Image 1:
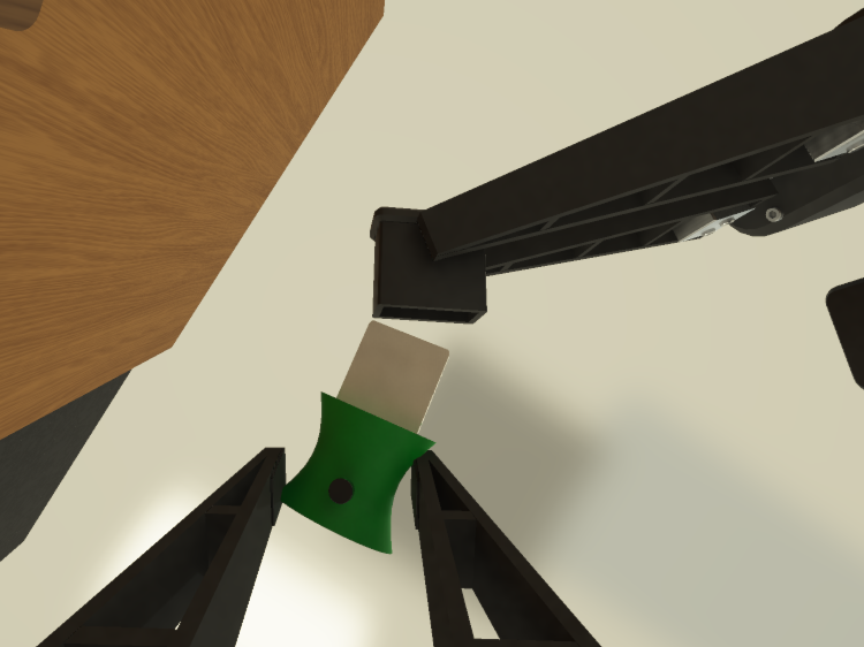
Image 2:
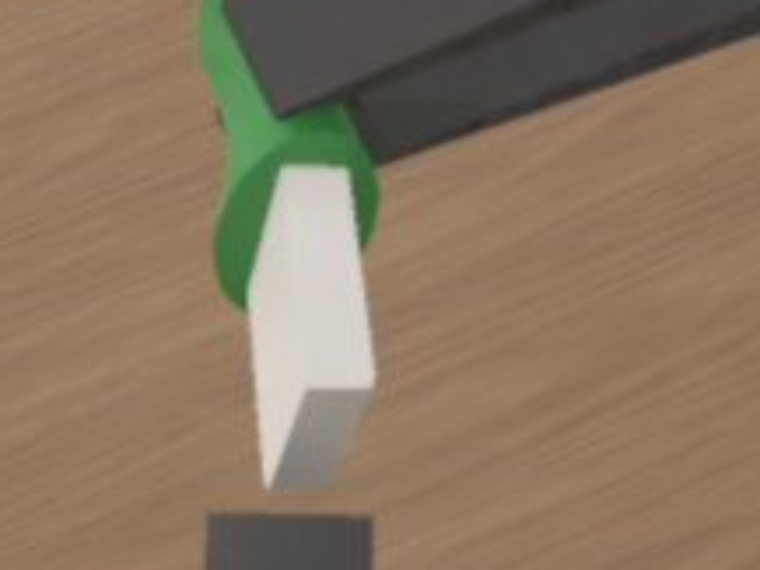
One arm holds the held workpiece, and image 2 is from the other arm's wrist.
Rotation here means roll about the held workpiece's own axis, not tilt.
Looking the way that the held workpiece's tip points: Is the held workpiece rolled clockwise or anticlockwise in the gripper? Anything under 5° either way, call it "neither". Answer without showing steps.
Anticlockwise
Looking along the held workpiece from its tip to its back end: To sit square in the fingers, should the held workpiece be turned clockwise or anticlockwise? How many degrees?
Anticlockwise, 8°
